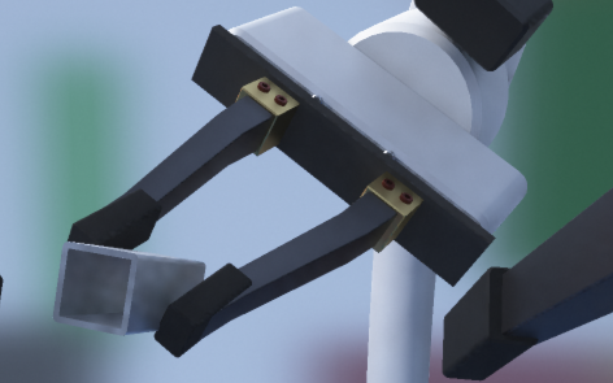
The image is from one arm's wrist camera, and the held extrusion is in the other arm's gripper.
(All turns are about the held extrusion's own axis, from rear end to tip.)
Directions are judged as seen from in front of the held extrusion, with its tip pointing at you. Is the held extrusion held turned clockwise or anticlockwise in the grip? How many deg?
Anticlockwise, 29°
